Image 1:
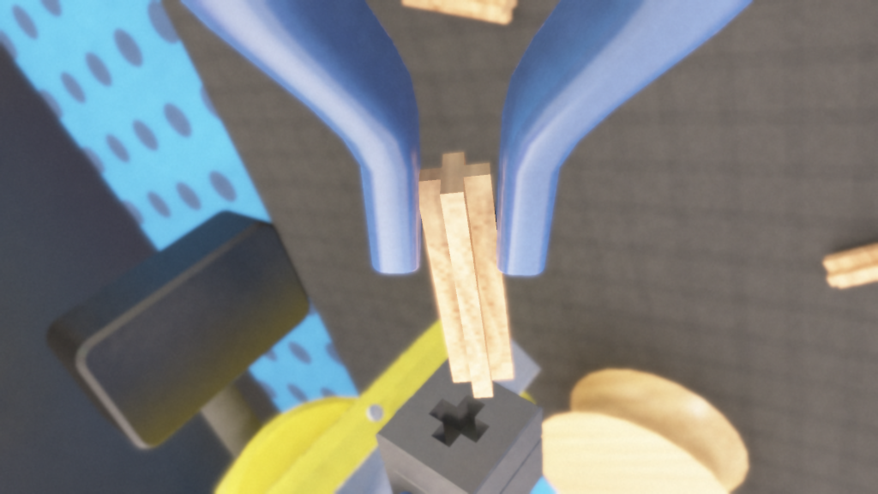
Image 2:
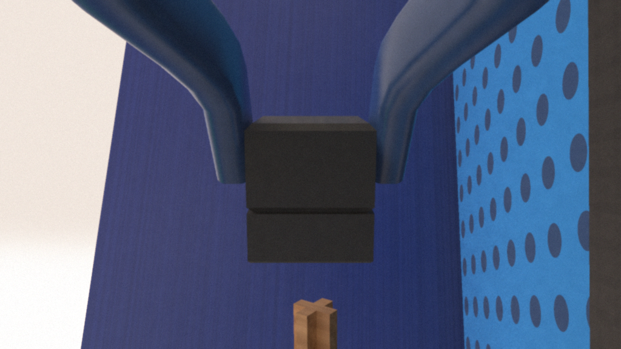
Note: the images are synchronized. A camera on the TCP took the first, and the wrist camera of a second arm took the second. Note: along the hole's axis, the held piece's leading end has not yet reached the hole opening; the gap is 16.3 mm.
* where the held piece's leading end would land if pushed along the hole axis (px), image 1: (489, 432)
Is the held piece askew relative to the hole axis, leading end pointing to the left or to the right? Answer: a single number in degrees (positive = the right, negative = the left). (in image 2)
-1
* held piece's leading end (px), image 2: (314, 306)
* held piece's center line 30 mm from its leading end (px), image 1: (460, 222)
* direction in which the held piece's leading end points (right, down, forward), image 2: [-0.01, -0.99, -0.14]
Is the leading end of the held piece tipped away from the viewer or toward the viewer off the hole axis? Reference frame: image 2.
away
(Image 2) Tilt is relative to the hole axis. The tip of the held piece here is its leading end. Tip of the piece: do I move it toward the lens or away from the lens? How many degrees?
Toward the lens, 3°
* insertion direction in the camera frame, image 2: [0.00, -0.98, -0.19]
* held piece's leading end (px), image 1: (483, 373)
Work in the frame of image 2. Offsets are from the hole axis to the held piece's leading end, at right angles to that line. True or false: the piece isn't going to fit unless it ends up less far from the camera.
True
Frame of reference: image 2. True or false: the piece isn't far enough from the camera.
False
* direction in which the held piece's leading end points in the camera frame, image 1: [0.14, 0.78, 0.61]
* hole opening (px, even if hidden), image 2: (310, 243)
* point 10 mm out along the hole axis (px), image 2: (310, 291)
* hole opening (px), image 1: (458, 419)
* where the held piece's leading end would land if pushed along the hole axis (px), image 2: (315, 233)
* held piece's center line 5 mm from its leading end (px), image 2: (315, 328)
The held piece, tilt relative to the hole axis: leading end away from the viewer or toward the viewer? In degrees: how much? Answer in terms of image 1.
toward, 2°
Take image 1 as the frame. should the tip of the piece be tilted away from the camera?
yes
